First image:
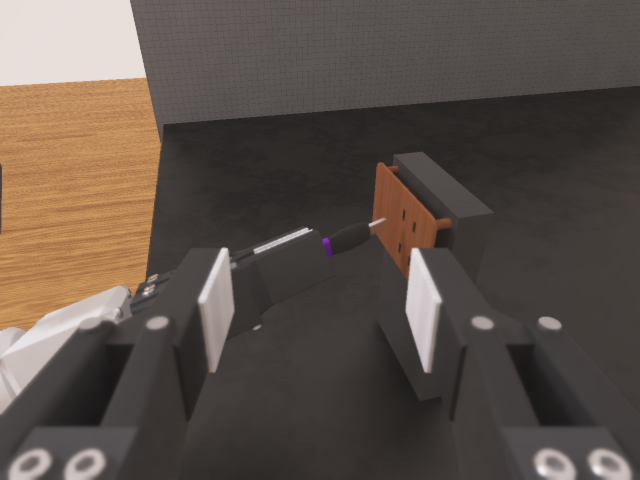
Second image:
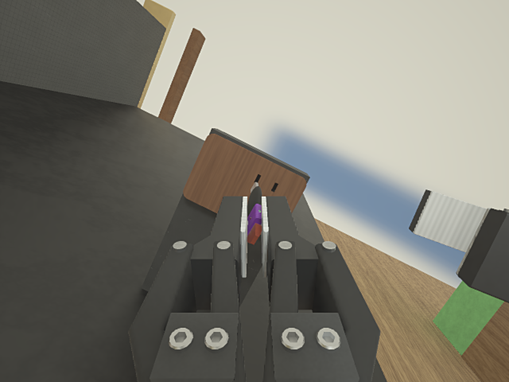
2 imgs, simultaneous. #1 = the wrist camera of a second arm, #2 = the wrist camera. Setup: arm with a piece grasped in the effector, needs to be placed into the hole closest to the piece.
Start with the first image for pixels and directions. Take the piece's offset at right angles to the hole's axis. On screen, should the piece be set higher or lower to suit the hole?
higher
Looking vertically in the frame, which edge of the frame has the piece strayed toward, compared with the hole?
The bottom edge
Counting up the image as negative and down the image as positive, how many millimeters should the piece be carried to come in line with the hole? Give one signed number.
-2.6 mm
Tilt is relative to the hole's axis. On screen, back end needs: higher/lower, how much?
Higher, 14.0°
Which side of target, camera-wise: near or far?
Far.
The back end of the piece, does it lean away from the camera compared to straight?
No
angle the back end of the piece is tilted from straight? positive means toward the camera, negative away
+1.9°
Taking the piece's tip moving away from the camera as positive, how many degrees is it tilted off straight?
1.9°
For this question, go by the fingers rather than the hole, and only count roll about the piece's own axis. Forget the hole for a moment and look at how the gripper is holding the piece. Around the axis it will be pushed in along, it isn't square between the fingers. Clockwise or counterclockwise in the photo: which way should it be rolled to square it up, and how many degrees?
counterclockwise, 27.4 degrees
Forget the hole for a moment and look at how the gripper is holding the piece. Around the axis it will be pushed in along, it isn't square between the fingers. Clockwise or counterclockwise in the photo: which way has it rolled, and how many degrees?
clockwise, 27.4 degrees
